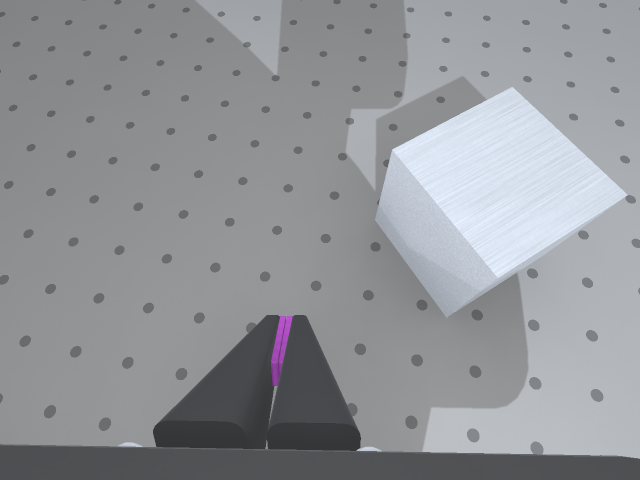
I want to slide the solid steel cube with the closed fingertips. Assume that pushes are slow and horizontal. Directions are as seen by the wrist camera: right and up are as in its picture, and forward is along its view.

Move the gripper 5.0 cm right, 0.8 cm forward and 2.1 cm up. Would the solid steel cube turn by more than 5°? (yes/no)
yes
